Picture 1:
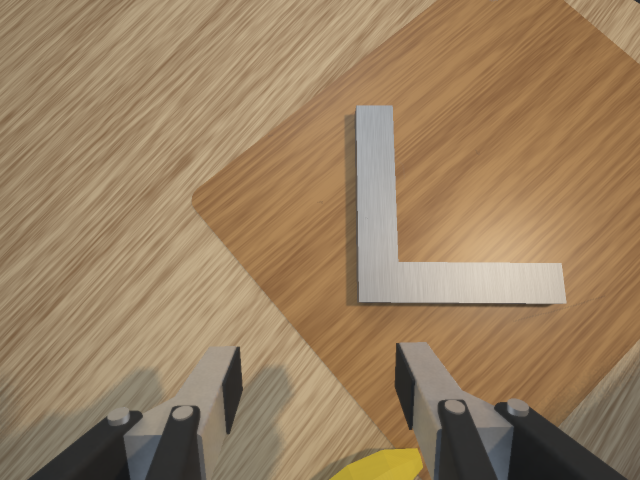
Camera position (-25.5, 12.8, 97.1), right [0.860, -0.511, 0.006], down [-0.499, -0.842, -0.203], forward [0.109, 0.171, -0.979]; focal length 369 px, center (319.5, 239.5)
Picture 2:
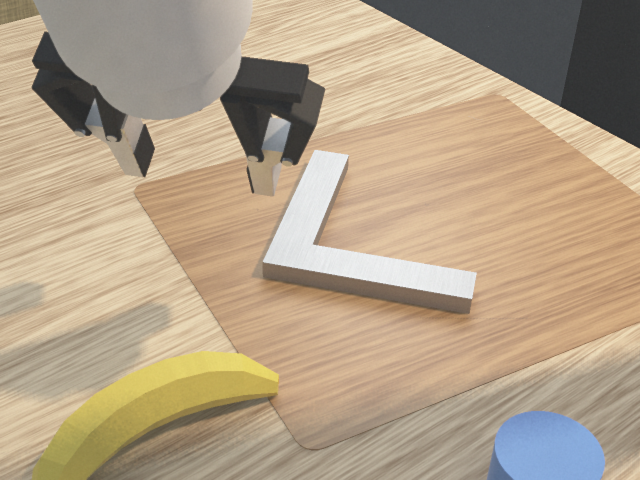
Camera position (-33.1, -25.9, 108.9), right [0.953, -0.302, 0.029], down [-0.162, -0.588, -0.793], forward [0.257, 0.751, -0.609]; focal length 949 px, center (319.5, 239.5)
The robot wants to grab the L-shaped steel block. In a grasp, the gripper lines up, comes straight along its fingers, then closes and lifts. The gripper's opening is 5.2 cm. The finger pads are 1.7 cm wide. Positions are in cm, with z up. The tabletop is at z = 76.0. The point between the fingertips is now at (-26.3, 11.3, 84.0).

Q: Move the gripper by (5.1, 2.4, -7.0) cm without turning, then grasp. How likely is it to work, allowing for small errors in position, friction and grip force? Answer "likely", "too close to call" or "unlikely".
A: unlikely

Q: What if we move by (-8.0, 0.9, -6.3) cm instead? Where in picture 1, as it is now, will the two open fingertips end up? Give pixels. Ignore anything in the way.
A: (112, 422) and (220, 420)

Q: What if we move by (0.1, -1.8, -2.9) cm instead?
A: (277, 397) and (405, 394)

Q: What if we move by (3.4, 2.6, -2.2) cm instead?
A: (294, 260) and (418, 258)

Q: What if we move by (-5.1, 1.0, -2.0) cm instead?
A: (121, 409) and (258, 406)

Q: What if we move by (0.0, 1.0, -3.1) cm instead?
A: (245, 337) and (367, 334)

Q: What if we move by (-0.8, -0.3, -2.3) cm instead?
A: (239, 379) and (371, 376)

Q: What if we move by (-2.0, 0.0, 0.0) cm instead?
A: (189, 400) and (345, 396)

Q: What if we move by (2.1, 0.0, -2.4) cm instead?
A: (298, 333) and (425, 330)
